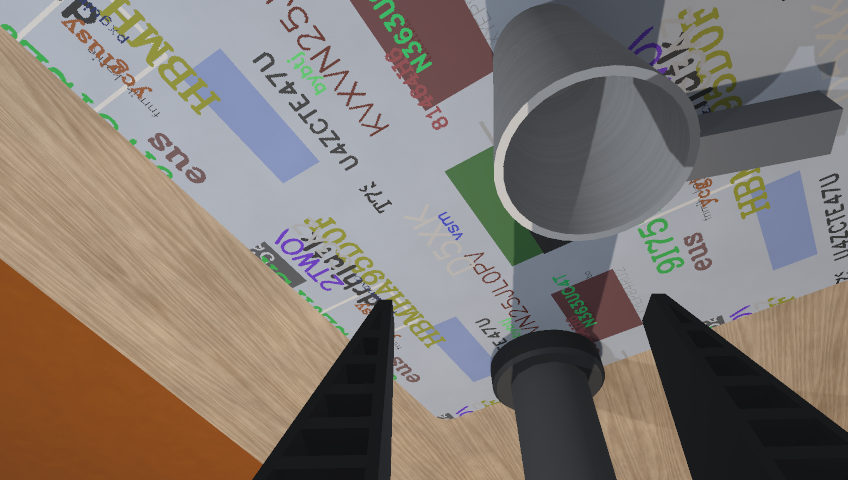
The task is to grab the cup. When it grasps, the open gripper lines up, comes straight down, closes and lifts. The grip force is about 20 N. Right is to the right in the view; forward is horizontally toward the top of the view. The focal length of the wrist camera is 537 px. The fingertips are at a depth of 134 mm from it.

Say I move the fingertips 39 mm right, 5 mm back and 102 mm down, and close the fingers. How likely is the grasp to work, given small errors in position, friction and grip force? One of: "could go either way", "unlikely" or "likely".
unlikely

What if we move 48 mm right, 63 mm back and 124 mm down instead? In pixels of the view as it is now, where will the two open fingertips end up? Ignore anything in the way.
(502, 213) and (628, 210)
